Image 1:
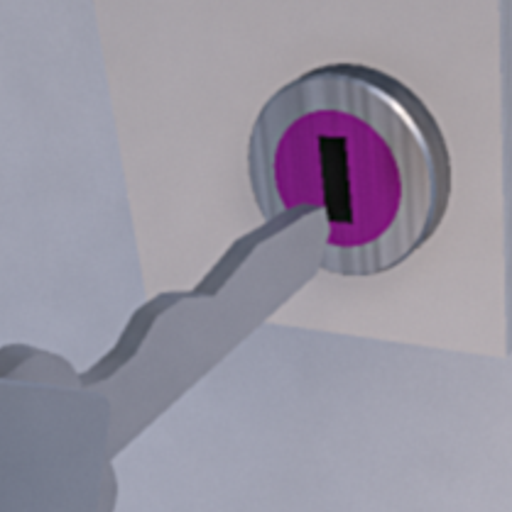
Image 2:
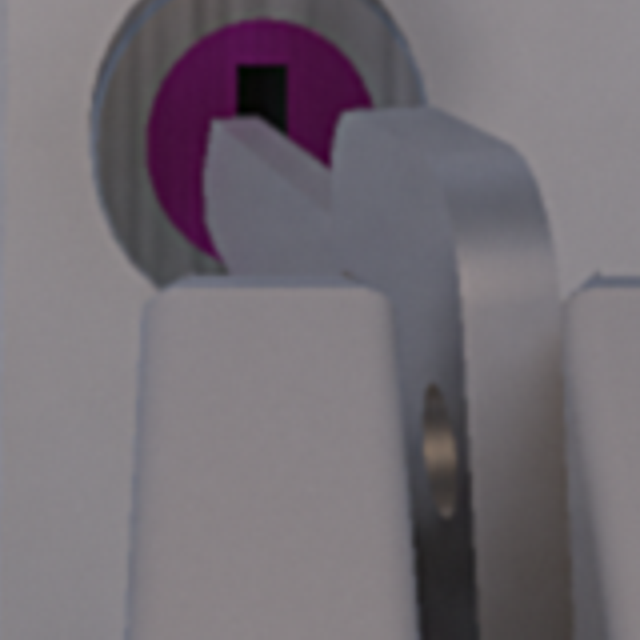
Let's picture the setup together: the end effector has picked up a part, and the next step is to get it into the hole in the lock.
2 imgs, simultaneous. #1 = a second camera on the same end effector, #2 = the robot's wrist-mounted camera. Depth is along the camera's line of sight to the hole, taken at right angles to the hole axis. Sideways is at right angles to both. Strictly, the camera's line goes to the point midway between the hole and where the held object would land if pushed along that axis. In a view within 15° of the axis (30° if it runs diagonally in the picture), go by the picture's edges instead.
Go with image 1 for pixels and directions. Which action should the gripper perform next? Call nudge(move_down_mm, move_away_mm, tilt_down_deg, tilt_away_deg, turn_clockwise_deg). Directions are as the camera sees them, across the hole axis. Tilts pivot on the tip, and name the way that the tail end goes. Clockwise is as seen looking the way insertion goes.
nudge(-1.8, 2.1, -3, -12, 0)
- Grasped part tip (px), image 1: [316, 217]
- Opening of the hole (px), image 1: [335, 180]
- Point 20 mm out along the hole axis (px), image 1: [229, 255]
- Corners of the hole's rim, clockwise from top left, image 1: [317, 135], [346, 136], [353, 223], [325, 221]
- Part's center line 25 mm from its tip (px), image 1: [145, 364]
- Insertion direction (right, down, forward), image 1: [0.57, -0.48, 0.67]
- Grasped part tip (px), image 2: [227, 193]
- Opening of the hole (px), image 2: [262, 141]
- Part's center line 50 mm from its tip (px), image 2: [506, 462]
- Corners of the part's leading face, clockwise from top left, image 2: [204, 169], [248, 166], [249, 216], [205, 219]
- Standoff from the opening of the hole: 9 mm
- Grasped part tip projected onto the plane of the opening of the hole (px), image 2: [218, 137]
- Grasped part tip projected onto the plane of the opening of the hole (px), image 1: [360, 184]
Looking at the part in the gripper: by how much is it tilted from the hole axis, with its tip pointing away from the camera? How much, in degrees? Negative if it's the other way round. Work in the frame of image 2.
+8
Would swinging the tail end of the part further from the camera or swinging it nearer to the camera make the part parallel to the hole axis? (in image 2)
Further
